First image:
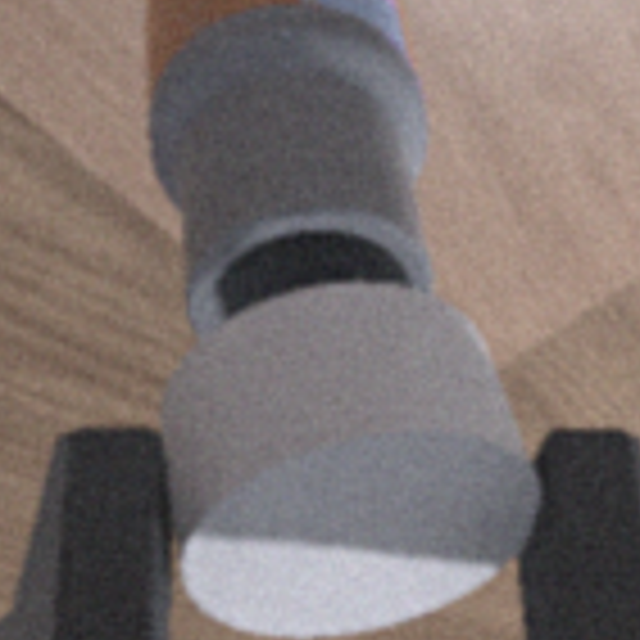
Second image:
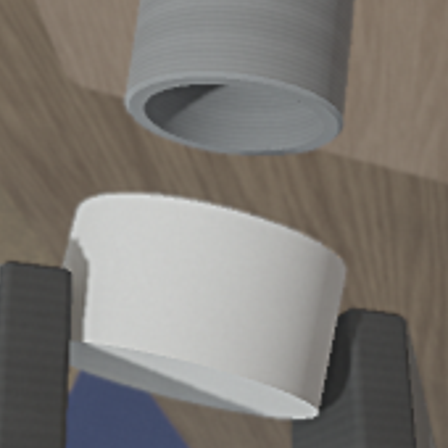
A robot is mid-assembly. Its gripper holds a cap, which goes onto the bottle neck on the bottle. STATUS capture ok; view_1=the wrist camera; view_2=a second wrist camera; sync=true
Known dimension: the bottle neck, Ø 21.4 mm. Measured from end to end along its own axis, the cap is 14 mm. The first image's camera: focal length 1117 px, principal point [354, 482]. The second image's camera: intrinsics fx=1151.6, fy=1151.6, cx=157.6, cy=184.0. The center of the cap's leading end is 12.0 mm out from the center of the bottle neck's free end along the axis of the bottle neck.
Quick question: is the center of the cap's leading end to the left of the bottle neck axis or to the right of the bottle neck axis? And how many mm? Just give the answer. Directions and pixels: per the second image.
left, 0.6 mm

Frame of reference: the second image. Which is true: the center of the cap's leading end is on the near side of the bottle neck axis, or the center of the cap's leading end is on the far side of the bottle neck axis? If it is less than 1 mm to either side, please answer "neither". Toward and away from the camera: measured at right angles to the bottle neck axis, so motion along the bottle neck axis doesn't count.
far side

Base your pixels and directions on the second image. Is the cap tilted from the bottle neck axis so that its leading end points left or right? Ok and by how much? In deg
right, 6 degrees

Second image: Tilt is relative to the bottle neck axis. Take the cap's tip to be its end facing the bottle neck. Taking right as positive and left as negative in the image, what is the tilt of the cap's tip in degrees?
6°

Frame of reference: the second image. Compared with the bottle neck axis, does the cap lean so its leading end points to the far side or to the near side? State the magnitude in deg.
0 degrees
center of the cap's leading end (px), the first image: [326, 402]
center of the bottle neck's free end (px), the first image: [311, 304]
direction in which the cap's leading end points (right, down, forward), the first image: [-0.22, -0.80, 0.56]
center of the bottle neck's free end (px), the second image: [232, 119]
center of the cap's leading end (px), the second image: [211, 241]
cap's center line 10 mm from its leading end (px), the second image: [187, 342]
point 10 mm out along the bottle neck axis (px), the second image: [220, 217]
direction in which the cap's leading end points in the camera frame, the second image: [0.24, -0.93, 0.29]
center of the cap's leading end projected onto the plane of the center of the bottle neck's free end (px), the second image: [225, 124]
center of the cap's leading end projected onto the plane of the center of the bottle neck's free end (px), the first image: [311, 290]
